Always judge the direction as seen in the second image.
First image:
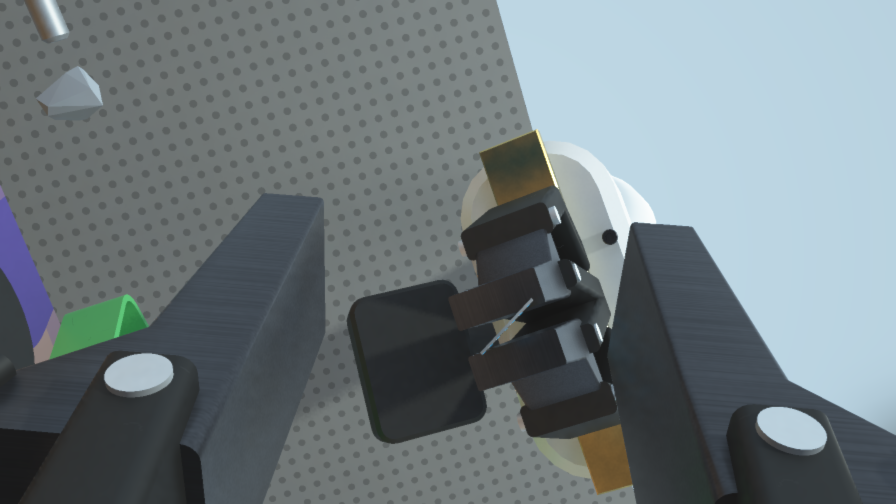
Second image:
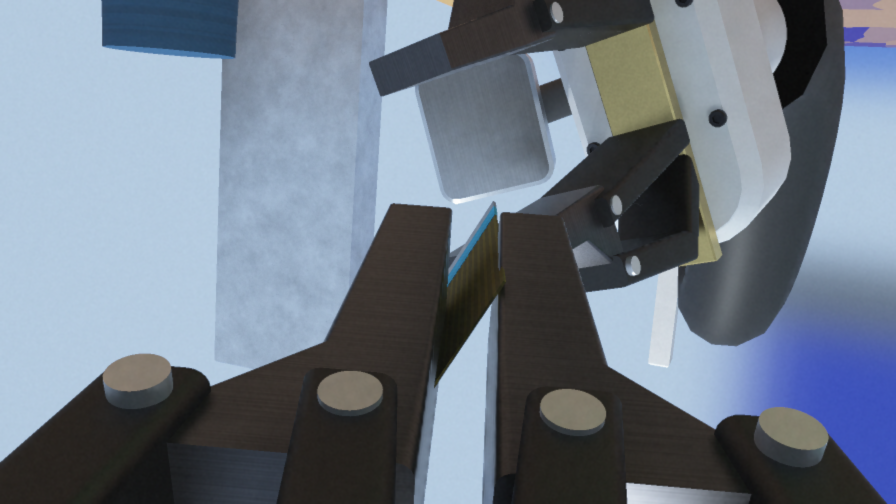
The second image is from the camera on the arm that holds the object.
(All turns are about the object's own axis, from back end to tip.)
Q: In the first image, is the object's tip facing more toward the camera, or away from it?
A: toward

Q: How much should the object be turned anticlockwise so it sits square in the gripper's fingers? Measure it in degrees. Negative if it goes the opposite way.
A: +28.1

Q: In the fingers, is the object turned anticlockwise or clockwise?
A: clockwise
